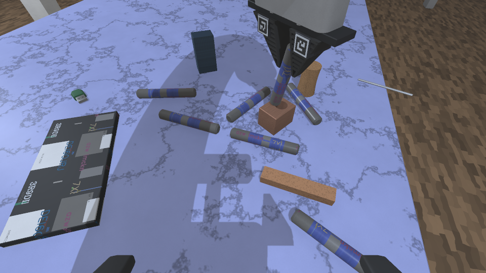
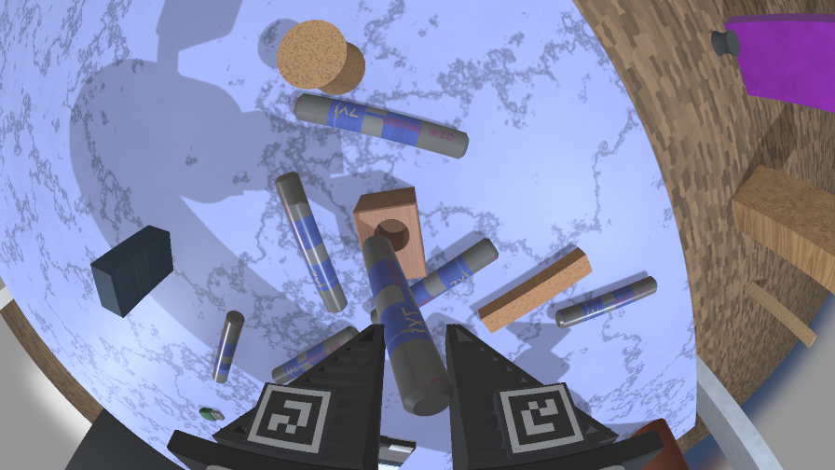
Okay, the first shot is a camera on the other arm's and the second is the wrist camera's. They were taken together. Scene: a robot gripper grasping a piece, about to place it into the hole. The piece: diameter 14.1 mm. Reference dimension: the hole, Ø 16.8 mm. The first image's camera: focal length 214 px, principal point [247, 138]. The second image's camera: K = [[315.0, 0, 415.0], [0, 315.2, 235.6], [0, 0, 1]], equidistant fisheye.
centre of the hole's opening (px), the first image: [281, 105]
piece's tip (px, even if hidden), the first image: [274, 102]
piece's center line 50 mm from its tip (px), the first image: [284, 74]
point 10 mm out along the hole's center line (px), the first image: [282, 98]
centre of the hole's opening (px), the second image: [391, 235]
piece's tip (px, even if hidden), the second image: [376, 246]
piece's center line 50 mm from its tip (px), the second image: [399, 314]
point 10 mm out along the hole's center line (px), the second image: [390, 245]
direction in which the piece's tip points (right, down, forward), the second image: [-0.26, -0.43, 0.87]
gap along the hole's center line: 1.4 mm
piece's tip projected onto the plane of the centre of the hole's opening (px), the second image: [376, 245]
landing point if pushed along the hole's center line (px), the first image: [274, 103]
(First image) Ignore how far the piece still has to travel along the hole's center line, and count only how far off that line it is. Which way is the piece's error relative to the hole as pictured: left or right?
Left
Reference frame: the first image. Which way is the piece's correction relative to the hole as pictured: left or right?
Right
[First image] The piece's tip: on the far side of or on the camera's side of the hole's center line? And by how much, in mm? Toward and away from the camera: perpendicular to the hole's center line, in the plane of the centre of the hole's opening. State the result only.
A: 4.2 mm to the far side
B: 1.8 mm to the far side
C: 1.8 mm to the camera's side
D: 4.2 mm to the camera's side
B
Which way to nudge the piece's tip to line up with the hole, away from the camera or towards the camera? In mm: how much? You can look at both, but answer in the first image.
towards, 1.8 mm
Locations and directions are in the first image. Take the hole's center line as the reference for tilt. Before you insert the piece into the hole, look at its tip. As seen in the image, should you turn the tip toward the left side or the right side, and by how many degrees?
The right side, 7.6 degrees
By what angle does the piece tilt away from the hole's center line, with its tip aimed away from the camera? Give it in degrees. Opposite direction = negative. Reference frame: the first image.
+11.6
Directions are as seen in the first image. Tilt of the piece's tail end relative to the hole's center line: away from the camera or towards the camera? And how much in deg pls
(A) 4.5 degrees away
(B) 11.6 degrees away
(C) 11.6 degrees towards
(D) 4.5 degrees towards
C
